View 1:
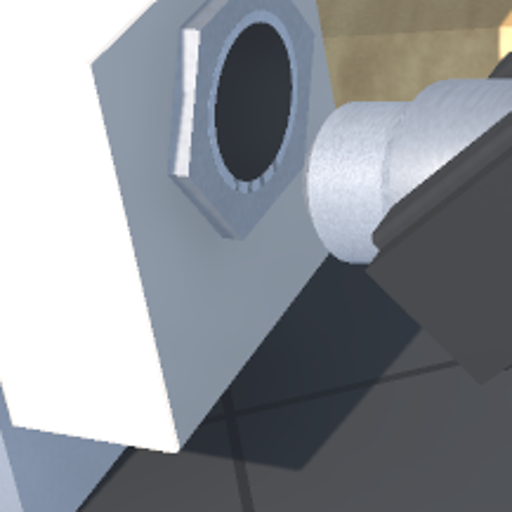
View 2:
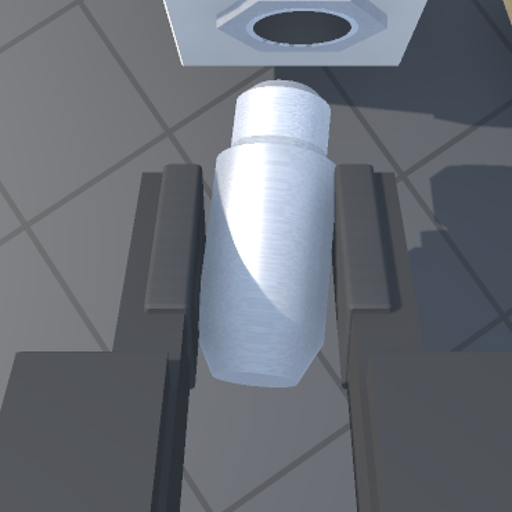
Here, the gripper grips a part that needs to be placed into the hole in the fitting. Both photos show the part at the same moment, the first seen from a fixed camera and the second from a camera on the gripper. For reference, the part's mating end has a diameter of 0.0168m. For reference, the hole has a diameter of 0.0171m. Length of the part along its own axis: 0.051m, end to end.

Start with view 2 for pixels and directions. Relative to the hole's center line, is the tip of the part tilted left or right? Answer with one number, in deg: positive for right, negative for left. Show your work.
Tip at (284, 94)
50 mm back along its center line: (255, 374)
If it were straight, that would be at (285, 379)
The difference has a component of 29.4 px left
At about 6.04 px/mm, that's 29.4 / 6.04 = 4.9 mm
Its back end leans asin(4.9 / 50) = 6° that way, so its tip points right
So: 6
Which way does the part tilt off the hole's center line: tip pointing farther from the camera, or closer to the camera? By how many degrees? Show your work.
If it were straight, the part would be seen about 74° from end-on
It's seen about 64° from end-on
Its back end leans 74 - 64 = 10° closer to the camera, so its tip points farther from the camera
So: farther, 10°
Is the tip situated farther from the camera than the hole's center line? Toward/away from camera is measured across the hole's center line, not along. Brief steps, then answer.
View 2: tip at (284, 94), hole at (302, 28)
View 1: tip at (336, 181), hole at (254, 101)
Let g be the gap along the axis, d the offset away from view 2's camera, and s the offset to the right in view 2
s ≈ -3.1 mm
In view 2 it looks 11.7 mm out along the axis: 0.94 g + 0.34 d = 11.7
In view 1 it looks 7.4 mm across the axis (down is positive): 0.82 d - 0.58 s = 7.4
Solving: g = 10.0 mm, d = 6.8 mm
So: yes
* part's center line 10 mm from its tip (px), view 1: (415, 183)
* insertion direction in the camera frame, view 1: [-0.93, -0.08, 0.37]
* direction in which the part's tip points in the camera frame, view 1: [-0.85, 0.02, 0.52]
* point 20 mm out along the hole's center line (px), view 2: (302, 140)
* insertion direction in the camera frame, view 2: [0.00, -0.98, 0.17]
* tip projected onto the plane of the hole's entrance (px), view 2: (284, 41)
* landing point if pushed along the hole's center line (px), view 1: (253, 171)
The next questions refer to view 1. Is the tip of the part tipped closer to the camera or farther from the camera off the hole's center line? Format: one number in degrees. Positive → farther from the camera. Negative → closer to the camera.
10
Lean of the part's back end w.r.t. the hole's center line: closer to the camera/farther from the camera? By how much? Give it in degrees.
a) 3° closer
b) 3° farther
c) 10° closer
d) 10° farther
c
